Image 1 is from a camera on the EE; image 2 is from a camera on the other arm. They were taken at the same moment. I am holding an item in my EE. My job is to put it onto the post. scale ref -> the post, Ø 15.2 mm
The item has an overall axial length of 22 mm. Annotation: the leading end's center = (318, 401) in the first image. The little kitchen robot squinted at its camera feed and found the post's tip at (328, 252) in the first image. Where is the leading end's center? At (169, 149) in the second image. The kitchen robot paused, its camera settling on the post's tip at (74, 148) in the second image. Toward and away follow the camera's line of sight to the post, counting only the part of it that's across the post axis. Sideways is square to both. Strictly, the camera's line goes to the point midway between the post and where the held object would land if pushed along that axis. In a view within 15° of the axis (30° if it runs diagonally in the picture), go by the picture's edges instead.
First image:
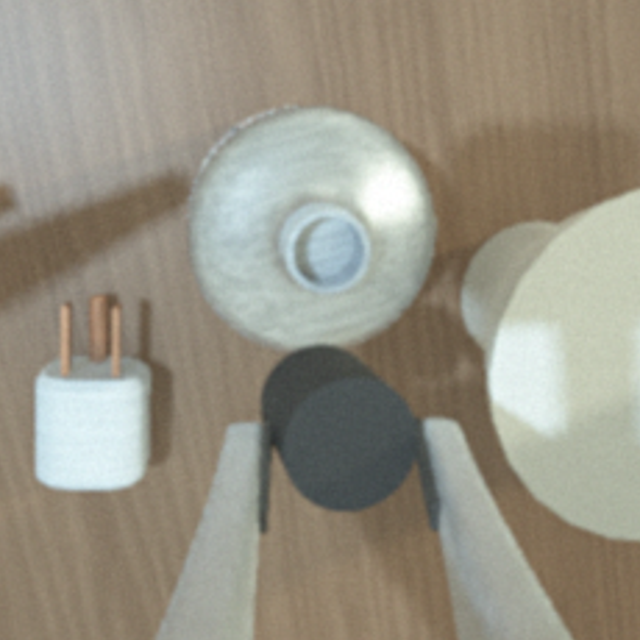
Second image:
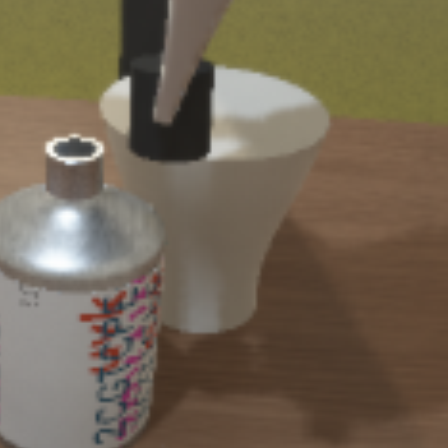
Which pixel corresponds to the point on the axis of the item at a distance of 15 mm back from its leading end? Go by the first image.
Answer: (340, 430)
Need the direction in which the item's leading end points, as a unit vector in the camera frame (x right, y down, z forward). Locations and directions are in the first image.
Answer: [-0.21, -0.15, 0.97]
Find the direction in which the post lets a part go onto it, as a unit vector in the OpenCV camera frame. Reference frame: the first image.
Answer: [-0.10, -0.19, 0.98]
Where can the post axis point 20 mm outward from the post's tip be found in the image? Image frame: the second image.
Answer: (75, 76)
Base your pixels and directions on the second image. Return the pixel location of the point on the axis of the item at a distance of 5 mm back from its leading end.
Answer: (170, 130)
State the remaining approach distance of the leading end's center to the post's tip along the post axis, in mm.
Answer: 4.5 mm
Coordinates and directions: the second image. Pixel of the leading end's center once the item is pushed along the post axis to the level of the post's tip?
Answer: (168, 165)
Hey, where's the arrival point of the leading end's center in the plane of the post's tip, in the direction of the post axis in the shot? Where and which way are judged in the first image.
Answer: (315, 393)
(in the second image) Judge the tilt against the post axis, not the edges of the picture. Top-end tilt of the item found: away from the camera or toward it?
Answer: The top end is tilted 6.6° away from the camera.
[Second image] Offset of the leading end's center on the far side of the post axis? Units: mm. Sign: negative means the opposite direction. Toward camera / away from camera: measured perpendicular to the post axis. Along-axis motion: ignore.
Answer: -7.6
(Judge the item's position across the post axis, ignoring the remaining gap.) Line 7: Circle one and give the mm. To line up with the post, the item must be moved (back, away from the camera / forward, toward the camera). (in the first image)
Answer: Forward, toward the camera, 21.6 mm
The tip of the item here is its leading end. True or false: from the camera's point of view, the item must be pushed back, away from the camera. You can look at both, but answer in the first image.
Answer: False
